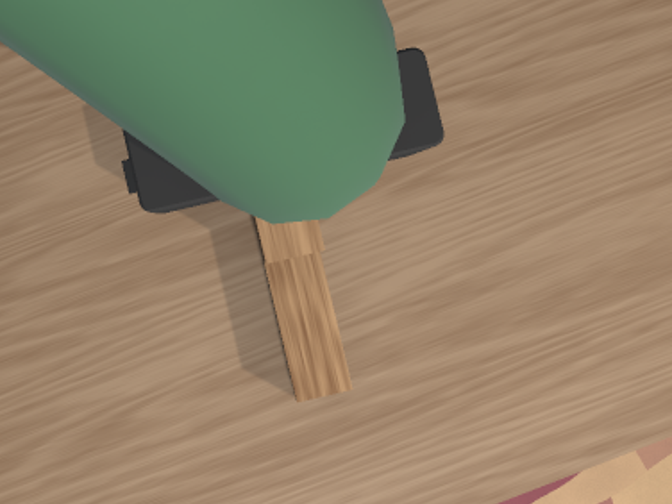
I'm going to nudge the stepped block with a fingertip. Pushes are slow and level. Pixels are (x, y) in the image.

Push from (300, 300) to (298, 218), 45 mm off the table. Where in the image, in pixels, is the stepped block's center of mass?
(295, 269)

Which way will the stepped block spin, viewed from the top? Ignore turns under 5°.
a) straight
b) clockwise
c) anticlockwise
a
